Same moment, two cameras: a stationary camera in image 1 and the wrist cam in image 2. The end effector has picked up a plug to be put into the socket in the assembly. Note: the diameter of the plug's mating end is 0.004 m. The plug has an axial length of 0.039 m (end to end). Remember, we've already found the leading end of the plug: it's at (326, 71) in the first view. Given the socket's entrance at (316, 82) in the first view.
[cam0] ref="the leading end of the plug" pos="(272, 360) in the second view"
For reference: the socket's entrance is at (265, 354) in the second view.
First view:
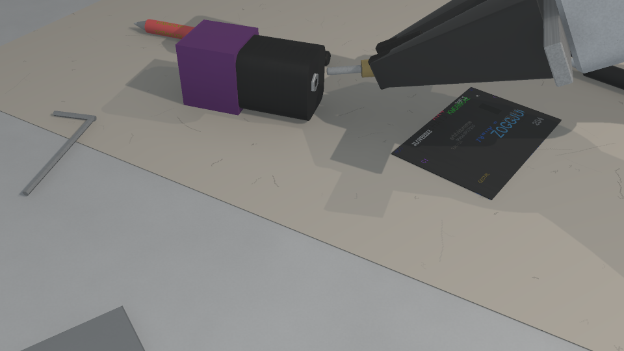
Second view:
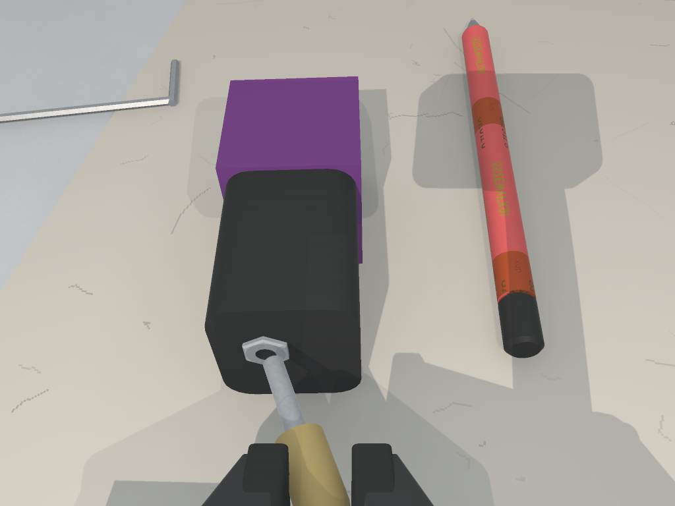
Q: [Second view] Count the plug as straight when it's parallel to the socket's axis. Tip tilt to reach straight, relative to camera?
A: 8° toward the camera.
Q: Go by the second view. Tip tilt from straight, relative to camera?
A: 8° away from the camera.
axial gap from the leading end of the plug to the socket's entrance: 4.9 mm
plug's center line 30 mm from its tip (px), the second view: (320, 500)
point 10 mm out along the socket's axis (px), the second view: (262, 398)
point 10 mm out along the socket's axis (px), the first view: (334, 85)
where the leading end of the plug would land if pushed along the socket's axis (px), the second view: (273, 338)
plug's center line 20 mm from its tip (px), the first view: (365, 68)
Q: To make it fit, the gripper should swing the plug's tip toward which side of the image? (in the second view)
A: Right
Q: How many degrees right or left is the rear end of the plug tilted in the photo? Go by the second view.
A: 19° right.
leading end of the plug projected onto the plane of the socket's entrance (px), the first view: (317, 69)
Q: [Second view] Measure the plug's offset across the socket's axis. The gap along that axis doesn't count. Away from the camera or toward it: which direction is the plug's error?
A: Toward the camera.
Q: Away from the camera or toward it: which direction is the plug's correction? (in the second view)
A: Away from the camera.
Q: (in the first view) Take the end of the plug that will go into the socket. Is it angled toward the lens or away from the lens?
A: Toward the lens
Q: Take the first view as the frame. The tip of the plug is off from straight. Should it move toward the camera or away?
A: away
